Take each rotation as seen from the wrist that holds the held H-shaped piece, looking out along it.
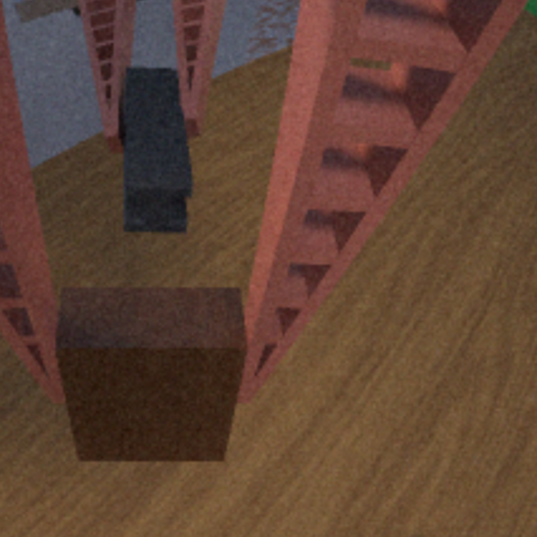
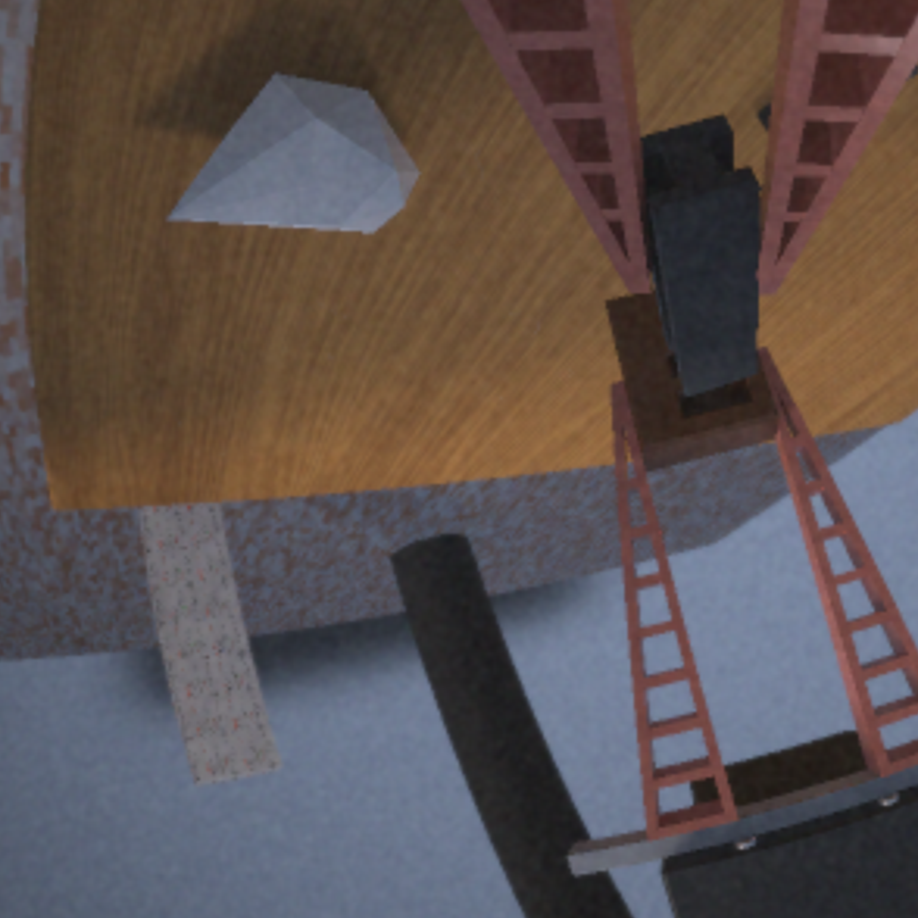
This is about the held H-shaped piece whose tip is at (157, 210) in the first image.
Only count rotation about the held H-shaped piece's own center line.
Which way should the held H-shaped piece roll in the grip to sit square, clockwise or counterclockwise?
Clockwise

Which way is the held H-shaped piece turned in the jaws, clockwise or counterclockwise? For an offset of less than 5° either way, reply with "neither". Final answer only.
Counterclockwise

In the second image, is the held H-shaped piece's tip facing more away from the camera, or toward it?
Away

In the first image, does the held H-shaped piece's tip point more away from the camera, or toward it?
Toward
